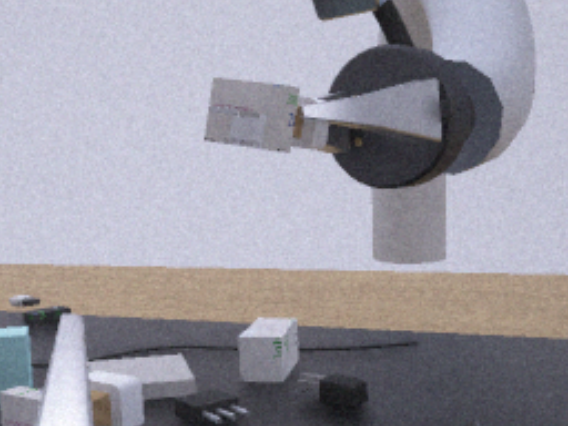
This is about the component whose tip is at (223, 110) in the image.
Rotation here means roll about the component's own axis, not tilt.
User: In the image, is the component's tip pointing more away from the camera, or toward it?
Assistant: Toward
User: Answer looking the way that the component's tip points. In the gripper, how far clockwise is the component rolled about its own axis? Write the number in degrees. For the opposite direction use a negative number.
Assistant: -12.6
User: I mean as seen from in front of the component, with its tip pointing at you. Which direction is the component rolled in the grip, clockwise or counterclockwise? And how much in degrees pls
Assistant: Clockwise, 12.6 degrees
